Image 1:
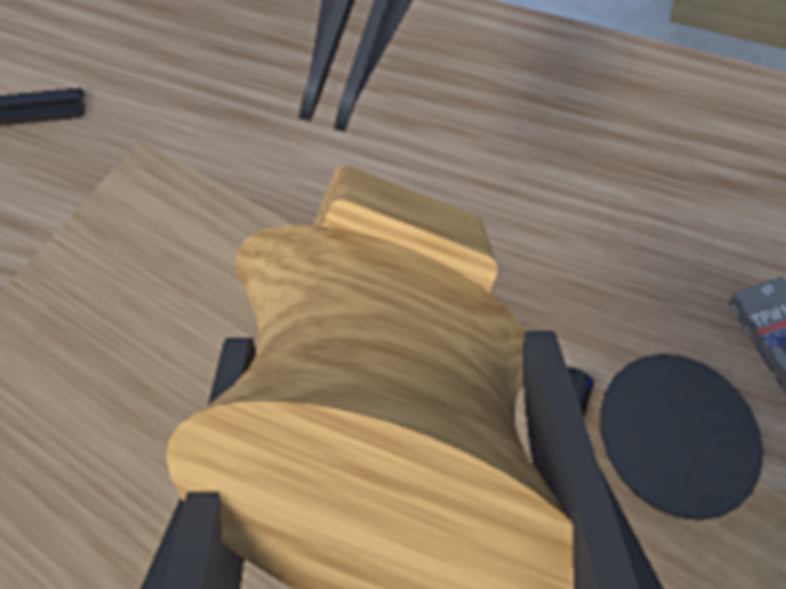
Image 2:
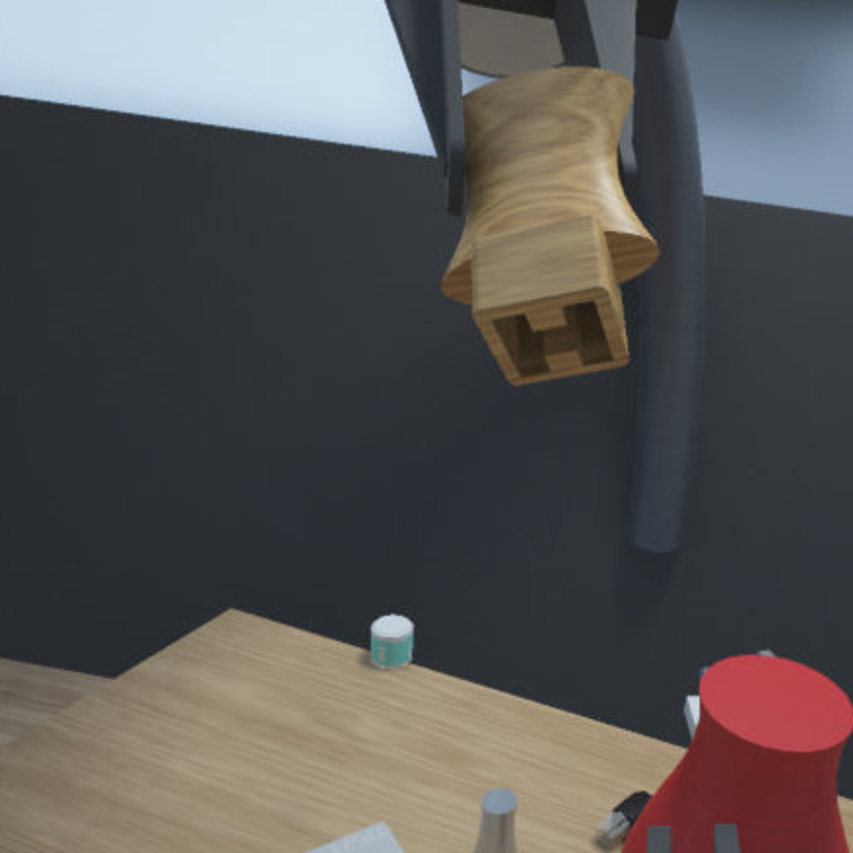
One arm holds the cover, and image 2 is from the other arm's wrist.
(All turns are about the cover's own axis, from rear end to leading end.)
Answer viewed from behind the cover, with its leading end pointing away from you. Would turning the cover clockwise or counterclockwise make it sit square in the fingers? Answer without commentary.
Counterclockwise
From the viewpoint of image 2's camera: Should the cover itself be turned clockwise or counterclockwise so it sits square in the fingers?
Clockwise
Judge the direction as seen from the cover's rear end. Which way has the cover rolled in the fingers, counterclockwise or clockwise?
Clockwise
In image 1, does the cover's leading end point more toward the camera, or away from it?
Away
